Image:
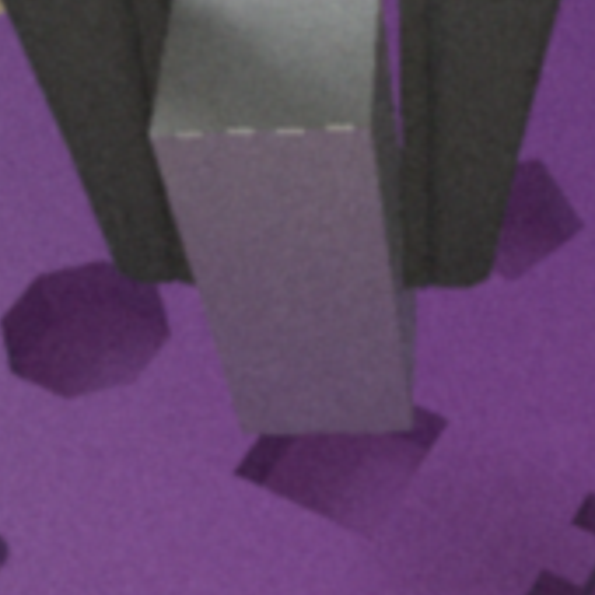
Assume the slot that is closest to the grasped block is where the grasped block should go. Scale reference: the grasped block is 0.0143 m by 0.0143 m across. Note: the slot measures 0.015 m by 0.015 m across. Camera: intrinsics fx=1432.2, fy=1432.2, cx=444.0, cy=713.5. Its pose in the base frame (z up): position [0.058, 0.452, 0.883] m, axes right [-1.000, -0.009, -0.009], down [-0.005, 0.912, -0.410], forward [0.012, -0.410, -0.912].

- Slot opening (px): (342, 446)
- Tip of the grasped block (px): (331, 365)
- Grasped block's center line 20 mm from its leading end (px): (295, 187)
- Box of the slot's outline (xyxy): [231, 358, 450, 539]
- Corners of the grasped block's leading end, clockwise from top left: (256, 303), (417, 298), (411, 431), (242, 434)
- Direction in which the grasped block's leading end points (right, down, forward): [0.06, 0.44, 0.90]
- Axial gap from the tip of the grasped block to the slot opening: 12.0 mm
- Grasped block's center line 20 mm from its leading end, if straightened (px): (309, 193)
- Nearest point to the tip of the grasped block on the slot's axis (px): (331, 365)
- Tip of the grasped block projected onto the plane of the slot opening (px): (342, 446)
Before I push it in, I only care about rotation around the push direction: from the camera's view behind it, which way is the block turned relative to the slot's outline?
Counterclockwise
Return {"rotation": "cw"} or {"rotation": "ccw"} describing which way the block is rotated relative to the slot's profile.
{"rotation": "ccw"}
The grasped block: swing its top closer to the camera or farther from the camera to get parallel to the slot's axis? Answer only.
Closer
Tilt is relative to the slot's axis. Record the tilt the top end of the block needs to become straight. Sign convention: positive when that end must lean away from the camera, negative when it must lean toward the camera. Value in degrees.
-2°
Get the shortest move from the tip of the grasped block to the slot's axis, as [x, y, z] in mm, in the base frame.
[0.0, 0.0, 0.0]
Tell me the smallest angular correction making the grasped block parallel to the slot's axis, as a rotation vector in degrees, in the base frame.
[-2, -3, 0]
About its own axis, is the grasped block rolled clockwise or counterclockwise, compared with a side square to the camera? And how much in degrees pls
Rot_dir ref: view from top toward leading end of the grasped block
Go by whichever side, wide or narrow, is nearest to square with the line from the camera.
12° clockwise
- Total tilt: 4°
